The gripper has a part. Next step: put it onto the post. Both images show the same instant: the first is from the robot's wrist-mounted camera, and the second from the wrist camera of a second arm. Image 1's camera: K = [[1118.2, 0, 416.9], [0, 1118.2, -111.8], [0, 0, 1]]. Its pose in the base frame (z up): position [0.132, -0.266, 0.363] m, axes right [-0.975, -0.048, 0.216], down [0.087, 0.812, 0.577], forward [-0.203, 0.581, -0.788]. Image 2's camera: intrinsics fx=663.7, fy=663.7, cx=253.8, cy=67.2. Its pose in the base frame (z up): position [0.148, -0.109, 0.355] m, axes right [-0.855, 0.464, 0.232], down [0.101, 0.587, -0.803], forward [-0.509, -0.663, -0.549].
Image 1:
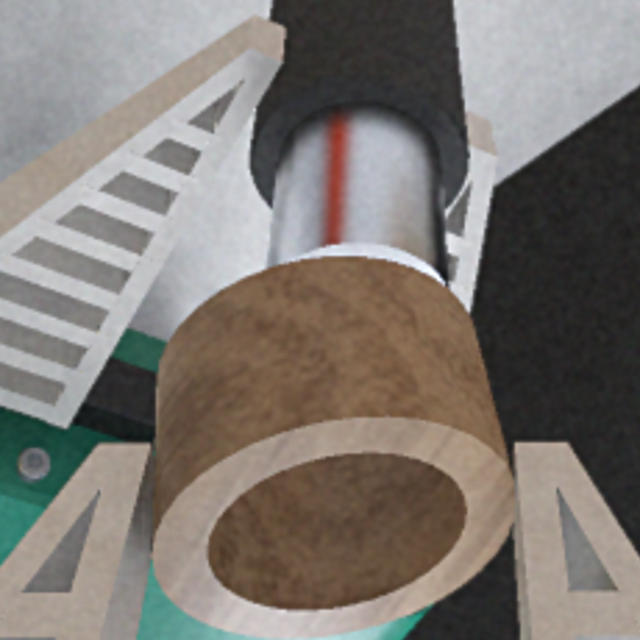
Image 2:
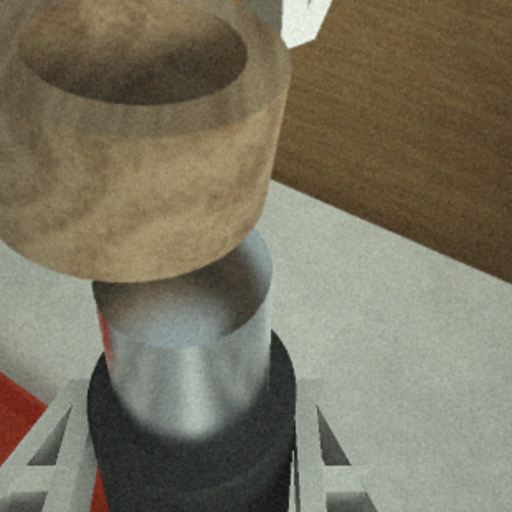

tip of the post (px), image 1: (356, 312)
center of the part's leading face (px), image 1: (319, 366)
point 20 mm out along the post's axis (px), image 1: (353, 476)
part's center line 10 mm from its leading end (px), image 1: (330, 457)
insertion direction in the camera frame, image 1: [-0.03, -0.48, 0.88]
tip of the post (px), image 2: (183, 268)
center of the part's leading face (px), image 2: (128, 174)
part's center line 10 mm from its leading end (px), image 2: (132, 102)
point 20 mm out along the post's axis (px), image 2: (172, 140)
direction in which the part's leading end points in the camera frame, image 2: [-0.14, 0.86, 0.50]
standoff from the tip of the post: 12 mm
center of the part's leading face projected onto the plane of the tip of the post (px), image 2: (138, 245)
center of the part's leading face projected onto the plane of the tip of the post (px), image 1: (324, 275)
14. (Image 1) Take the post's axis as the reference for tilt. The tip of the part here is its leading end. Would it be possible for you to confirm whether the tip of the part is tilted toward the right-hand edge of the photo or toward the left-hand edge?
It is tilted toward the left-hand edge.
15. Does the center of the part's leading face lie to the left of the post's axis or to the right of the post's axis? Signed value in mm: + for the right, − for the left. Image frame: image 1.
-4
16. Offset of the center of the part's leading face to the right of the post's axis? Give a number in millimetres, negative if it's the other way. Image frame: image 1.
-4
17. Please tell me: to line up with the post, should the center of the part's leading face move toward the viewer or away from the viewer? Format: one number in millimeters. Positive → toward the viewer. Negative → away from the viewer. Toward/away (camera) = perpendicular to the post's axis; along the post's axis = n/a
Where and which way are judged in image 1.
-6
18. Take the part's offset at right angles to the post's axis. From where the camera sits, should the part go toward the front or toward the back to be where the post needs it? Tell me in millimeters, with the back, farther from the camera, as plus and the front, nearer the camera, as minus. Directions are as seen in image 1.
+6 mm
